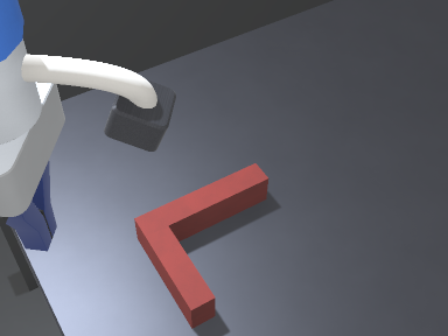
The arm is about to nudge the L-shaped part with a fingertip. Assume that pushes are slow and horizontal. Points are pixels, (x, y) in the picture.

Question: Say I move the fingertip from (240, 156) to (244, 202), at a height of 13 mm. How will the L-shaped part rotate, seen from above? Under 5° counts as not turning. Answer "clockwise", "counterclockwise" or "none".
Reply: clockwise
